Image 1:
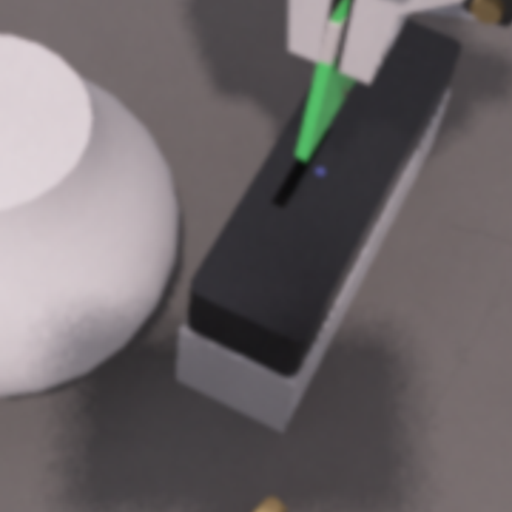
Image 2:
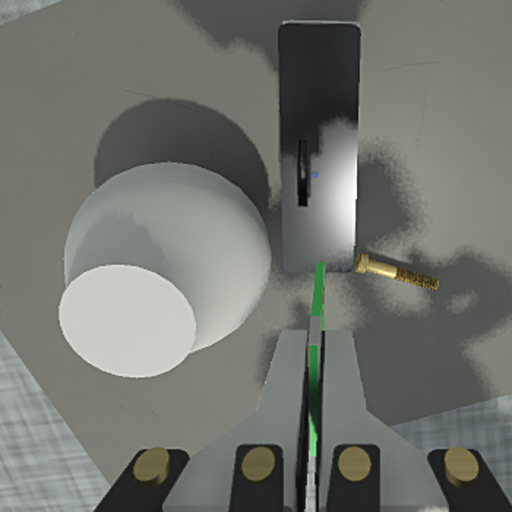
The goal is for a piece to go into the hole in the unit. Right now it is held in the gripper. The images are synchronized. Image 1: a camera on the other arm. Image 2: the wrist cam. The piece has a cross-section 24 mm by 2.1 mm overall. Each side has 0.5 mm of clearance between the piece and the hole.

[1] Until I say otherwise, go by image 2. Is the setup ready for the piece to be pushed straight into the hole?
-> Not yet. Swing the piece's back end 7 degrees farther from the camera, pivoting on its leading end. Move the piece 10.4 mm left and 18.1 mm closer to the camera. Then guide it straight in.
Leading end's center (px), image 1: [326, 117]
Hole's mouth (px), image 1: [301, 163]
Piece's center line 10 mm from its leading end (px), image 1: [336, 77]
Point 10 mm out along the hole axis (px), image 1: [306, 136]
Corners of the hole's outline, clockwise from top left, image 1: [318, 121], [330, 127], [283, 207], [270, 201]
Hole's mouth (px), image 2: [302, 174]
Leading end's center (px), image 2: [320, 304]
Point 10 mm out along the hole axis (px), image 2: [299, 185]
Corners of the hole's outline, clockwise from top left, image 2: [297, 140], [306, 141], [306, 206], [298, 206]
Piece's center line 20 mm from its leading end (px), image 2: [317, 357]
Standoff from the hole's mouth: 44.3 mm
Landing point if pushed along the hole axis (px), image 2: [325, 223]
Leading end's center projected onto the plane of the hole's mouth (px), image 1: [298, 243]
